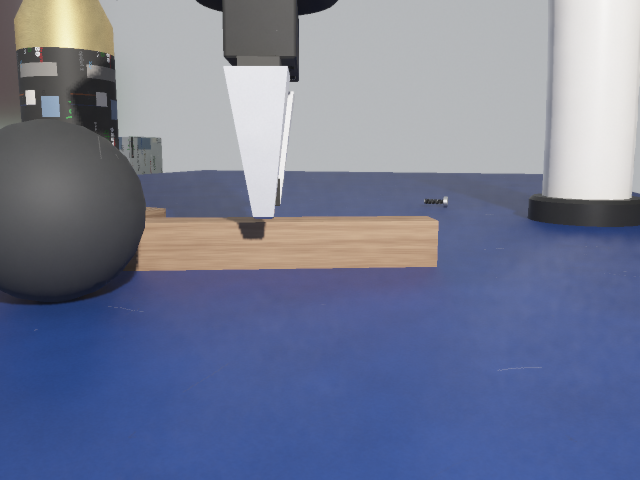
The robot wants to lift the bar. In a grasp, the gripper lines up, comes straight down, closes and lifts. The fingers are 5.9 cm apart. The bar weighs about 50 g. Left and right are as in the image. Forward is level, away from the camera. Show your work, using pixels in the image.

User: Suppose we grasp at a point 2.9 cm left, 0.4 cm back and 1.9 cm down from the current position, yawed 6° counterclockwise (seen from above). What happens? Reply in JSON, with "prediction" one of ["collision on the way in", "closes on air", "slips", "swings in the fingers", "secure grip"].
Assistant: Open fingertips: [211, 240] and [205, 260]
Their height above the table: 0.9 cm
Way in: clear.
The fingers overlap it by 1.5 cm from their tips.
Width at the pads: 2.1 cm
Once gripped, the pads press on it head-on.
Weight: about 50 g
Center of mass: [272, 242], 3.2 cm horizontally from the middle of where it's gripped
The pads can hold that.
Answer: {"prediction": "secure grip"}
